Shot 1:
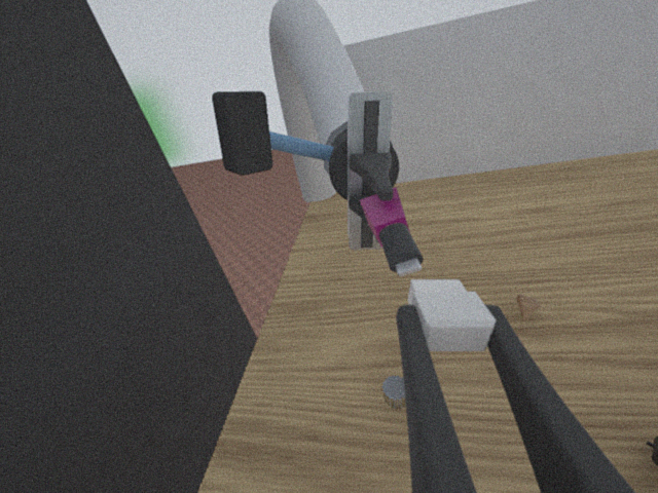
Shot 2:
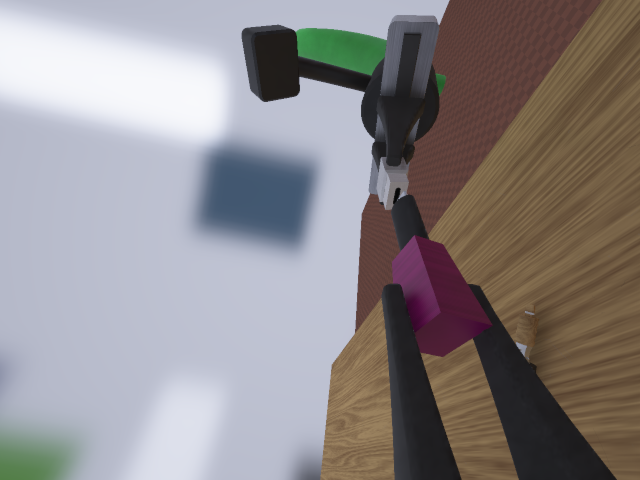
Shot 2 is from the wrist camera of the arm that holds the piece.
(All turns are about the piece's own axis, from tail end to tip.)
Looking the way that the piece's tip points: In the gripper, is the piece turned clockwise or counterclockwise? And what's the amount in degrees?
Clockwise, 20°
